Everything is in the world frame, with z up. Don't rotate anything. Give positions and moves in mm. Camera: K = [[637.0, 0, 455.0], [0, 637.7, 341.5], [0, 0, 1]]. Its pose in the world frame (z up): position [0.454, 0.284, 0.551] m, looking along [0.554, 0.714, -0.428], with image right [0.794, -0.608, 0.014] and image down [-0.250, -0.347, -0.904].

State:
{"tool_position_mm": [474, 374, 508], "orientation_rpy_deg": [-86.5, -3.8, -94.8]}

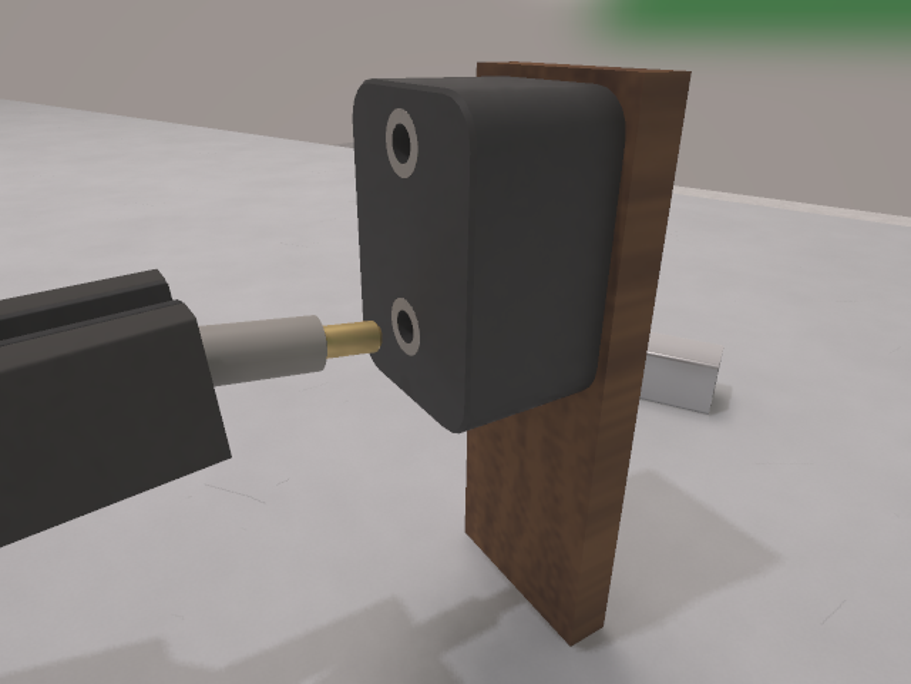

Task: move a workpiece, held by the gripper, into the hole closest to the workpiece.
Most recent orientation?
[-86.5, -3.8, -94.8]
